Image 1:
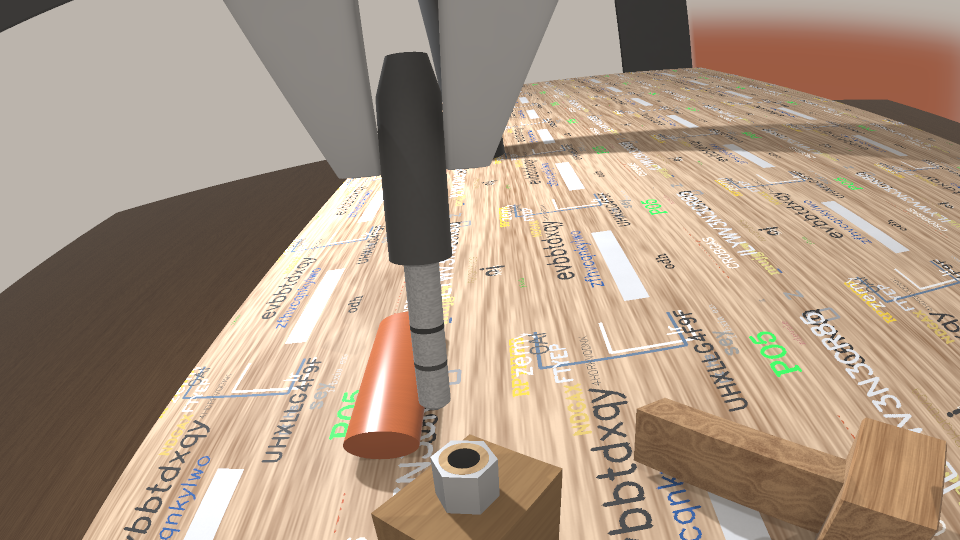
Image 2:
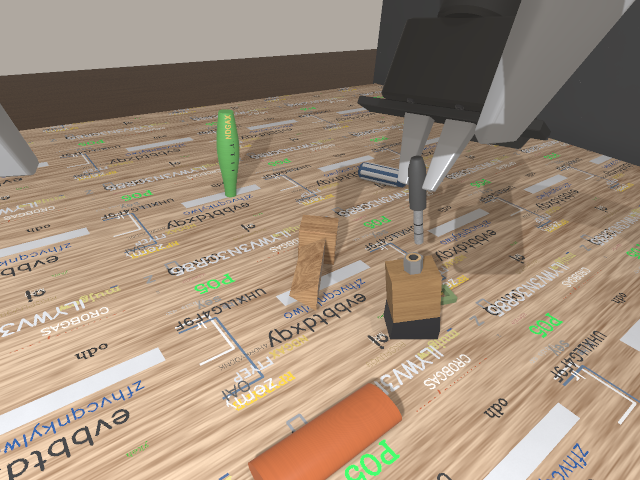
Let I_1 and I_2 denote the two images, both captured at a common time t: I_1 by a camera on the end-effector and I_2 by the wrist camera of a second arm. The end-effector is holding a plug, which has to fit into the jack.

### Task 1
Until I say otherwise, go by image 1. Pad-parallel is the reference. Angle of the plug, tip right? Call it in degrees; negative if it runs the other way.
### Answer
0
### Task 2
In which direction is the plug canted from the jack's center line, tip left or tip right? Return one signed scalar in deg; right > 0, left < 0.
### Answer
0
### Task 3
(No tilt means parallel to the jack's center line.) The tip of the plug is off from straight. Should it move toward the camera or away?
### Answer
away
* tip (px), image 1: (435, 403)
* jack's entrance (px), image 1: (463, 458)
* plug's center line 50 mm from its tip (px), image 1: (411, 143)
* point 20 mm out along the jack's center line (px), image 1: (456, 379)
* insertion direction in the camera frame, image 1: [0.06, 0.95, 0.30]
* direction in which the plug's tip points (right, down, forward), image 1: [0.06, 0.96, 0.26]
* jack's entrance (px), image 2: (413, 257)
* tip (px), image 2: (418, 242)
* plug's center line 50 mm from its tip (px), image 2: (417, 180)
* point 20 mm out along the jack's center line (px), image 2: (413, 234)
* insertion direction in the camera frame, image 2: [0.12, 0.83, 0.54]
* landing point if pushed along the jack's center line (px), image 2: (418, 259)
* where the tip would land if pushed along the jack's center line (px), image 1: (442, 460)
